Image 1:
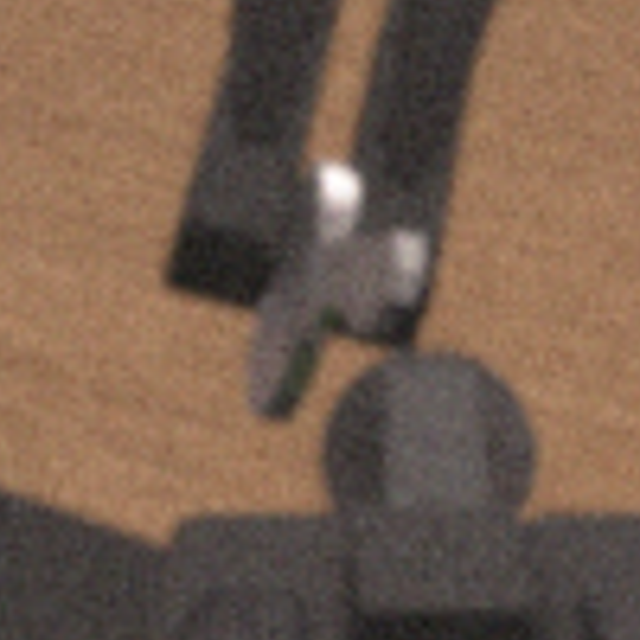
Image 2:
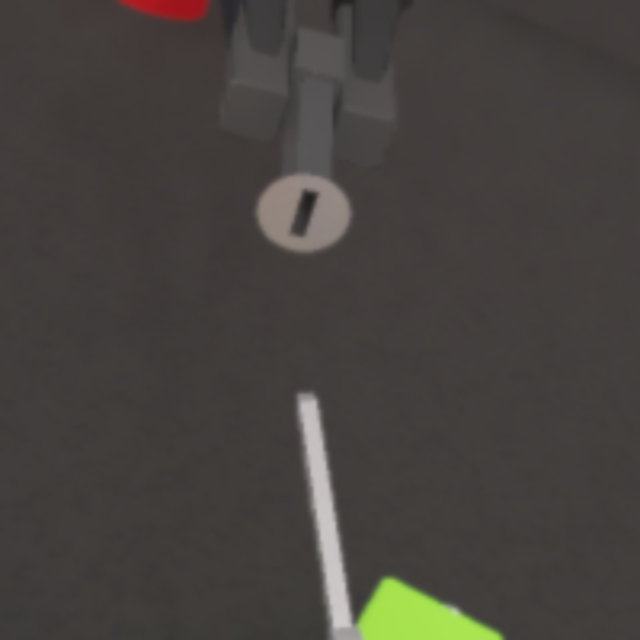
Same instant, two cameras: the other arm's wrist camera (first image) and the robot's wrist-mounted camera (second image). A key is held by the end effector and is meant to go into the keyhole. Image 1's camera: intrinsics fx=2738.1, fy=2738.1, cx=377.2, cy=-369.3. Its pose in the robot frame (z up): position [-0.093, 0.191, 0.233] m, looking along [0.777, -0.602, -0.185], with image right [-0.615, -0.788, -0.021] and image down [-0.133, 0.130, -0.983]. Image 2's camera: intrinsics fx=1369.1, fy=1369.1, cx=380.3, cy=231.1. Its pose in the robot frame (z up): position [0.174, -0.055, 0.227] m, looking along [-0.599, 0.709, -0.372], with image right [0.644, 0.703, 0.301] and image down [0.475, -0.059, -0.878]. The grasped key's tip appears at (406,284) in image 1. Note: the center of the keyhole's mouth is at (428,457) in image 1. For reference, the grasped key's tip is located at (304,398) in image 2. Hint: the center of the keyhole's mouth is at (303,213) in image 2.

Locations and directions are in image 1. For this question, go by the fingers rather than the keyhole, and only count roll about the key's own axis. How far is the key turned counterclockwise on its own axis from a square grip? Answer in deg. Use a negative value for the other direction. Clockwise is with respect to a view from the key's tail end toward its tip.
-1.3
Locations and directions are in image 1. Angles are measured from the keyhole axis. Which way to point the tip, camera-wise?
Away from the camera.
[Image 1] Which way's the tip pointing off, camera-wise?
Toward the camera.
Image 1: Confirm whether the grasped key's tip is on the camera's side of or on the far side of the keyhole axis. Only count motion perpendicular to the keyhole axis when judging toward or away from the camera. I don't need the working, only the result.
Camera's side
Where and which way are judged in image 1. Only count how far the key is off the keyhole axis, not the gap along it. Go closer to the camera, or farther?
Farther.
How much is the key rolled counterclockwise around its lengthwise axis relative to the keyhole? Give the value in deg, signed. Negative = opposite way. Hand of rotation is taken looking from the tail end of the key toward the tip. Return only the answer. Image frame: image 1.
+15.4
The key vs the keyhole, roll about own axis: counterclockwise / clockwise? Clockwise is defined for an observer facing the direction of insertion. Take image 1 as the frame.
Counterclockwise
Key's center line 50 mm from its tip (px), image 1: (288,291)
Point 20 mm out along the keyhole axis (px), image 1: (423,374)
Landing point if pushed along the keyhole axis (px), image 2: (311,210)
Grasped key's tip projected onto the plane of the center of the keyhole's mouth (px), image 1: (413,444)
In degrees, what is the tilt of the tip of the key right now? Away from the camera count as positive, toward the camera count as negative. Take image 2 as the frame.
-16.7°
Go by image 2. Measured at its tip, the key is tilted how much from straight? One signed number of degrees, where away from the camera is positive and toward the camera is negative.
-16.7°
